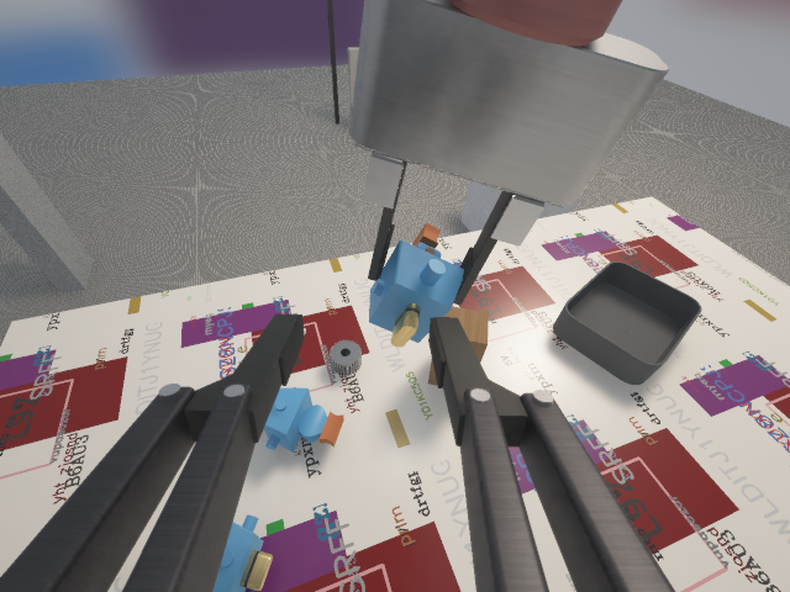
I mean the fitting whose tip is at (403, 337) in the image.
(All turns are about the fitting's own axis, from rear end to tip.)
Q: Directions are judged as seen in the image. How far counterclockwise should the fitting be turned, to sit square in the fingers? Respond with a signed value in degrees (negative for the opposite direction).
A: 11
